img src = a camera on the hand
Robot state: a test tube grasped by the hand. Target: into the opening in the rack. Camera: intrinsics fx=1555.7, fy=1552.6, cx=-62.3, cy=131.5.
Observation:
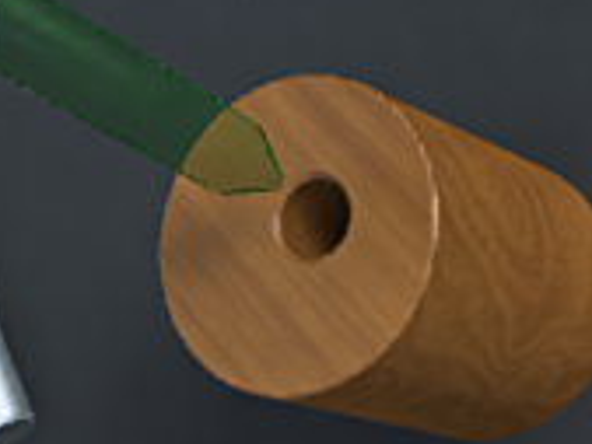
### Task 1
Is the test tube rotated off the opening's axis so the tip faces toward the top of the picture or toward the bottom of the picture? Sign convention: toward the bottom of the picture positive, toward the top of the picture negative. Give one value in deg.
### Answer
+7
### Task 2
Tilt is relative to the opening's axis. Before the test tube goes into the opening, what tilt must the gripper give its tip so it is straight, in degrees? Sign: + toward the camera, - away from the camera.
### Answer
-3°
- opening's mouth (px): (311, 217)
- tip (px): (275, 181)
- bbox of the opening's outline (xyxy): [276, 176, 346, 258]
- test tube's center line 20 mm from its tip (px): (160, 114)
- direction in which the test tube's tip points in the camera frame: [0.71, 0.36, 0.60]
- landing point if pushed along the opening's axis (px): (310, 194)
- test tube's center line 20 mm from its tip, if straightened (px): (158, 138)
